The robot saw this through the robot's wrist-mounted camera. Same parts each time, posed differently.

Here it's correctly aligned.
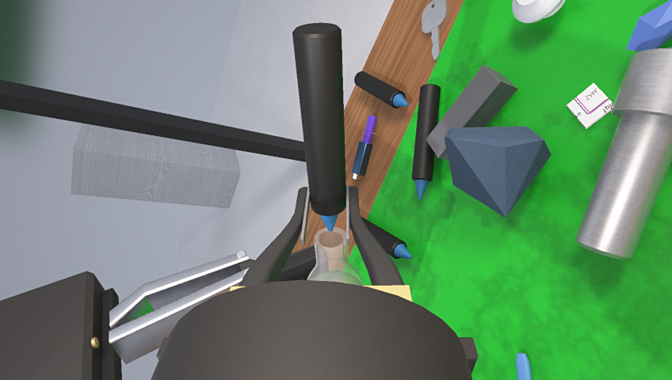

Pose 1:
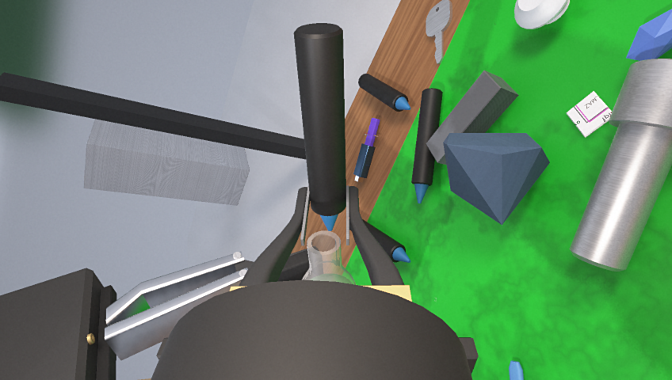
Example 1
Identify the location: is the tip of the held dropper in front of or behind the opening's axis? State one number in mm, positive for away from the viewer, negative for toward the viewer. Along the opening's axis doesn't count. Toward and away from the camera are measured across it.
0.1
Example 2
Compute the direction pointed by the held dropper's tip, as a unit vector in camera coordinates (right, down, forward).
[0.03, 0.79, 0.61]

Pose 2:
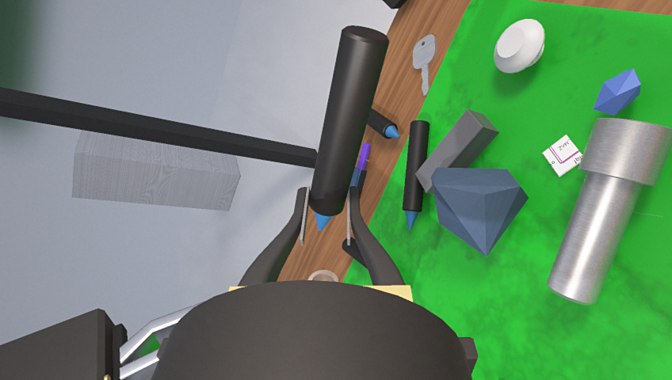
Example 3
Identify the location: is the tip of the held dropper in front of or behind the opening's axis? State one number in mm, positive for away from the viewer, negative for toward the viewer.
2.6
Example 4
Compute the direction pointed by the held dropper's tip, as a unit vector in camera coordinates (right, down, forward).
[-0.19, 0.78, 0.60]

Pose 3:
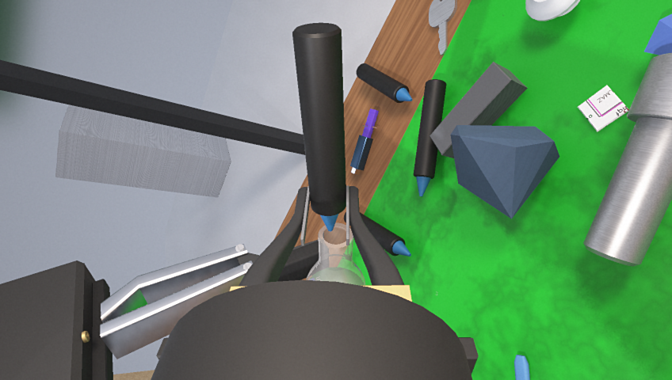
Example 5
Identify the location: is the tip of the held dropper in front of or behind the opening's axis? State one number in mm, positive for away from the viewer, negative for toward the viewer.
3.3
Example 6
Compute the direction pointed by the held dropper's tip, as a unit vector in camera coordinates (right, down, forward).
[0.04, 0.79, 0.61]

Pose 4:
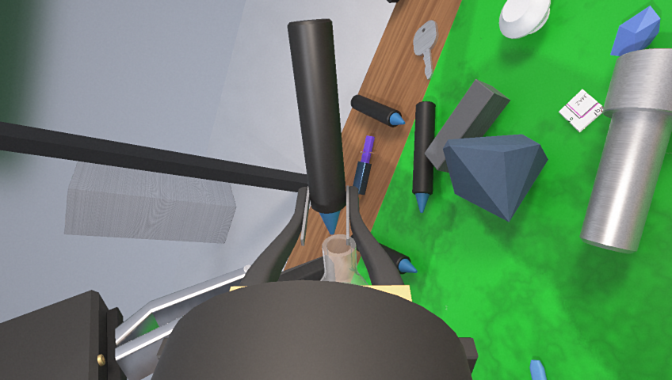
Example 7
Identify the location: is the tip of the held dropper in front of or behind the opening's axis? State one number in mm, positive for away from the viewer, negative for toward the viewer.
-3.2
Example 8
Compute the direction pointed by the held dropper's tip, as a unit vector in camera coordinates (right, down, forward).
[0.08, 0.89, 0.45]
